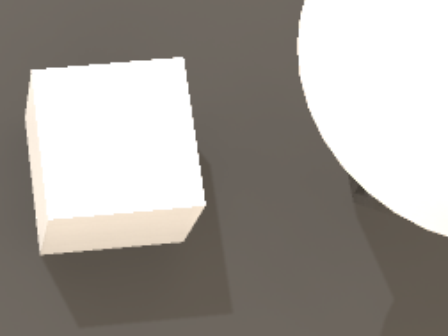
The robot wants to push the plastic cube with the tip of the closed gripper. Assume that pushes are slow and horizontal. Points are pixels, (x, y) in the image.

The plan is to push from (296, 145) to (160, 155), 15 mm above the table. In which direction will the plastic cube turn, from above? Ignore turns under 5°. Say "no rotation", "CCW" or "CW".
no rotation
